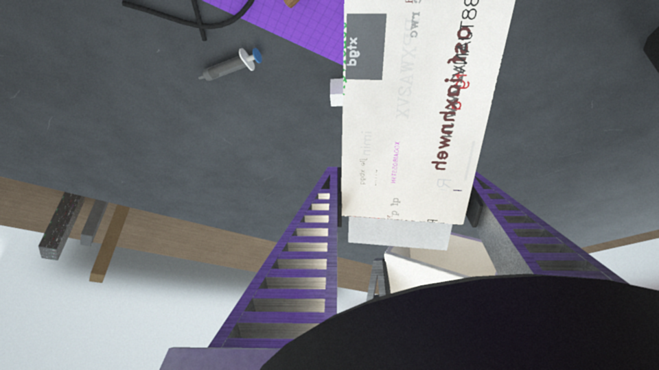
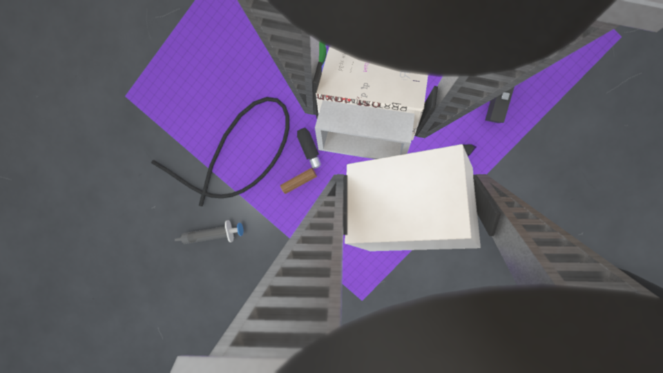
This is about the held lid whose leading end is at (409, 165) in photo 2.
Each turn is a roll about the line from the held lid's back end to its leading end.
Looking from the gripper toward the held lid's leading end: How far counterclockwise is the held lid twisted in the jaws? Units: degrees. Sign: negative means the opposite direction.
27
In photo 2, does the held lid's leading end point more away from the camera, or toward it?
away
